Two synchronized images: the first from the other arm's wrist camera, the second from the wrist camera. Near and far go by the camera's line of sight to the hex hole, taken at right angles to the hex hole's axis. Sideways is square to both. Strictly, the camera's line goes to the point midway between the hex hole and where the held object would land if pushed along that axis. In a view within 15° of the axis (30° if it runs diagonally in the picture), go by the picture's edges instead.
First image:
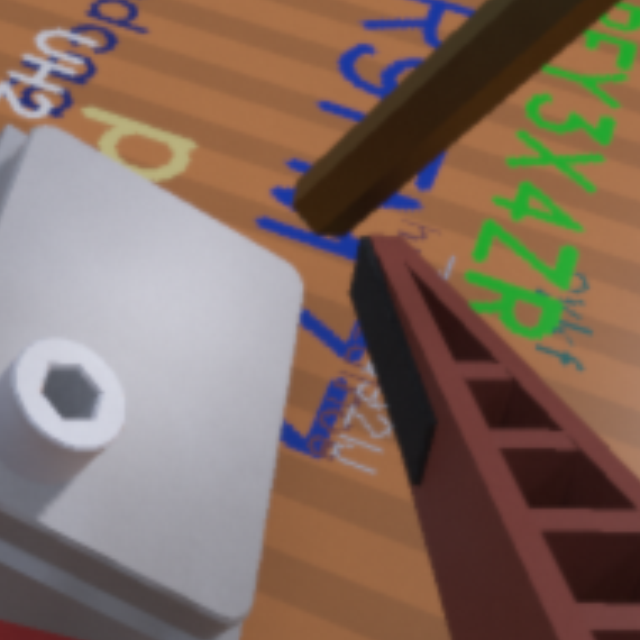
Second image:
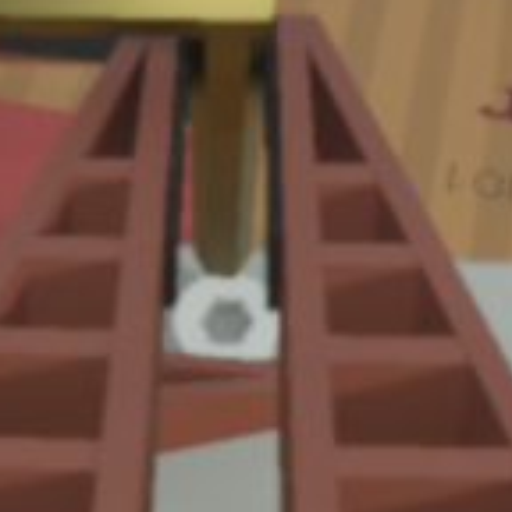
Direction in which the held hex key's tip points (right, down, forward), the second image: [-0.01, 0.35, 0.94]
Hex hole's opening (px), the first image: (71, 391)
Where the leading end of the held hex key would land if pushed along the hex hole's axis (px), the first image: (98, 422)
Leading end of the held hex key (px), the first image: (317, 211)
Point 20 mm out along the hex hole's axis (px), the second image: (232, 278)
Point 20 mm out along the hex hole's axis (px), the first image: (160, 299)
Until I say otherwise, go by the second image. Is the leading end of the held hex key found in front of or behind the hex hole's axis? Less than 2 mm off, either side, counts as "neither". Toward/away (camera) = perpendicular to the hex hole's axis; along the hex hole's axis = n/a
In front
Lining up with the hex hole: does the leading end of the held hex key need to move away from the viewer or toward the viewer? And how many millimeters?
4.4 mm away
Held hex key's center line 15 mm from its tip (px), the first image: (428, 111)
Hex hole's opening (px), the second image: (225, 320)
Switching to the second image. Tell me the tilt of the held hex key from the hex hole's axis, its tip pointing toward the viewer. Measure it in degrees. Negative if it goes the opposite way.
-1
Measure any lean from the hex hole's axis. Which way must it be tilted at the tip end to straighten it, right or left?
left
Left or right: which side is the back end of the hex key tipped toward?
Left
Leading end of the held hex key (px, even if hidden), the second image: (222, 255)
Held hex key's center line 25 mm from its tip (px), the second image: (224, 180)
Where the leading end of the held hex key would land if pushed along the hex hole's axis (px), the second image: (209, 347)
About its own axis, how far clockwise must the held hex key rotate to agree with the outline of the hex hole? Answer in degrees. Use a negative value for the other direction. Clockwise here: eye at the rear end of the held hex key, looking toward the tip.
1
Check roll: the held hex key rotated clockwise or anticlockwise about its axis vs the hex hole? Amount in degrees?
1° anticlockwise
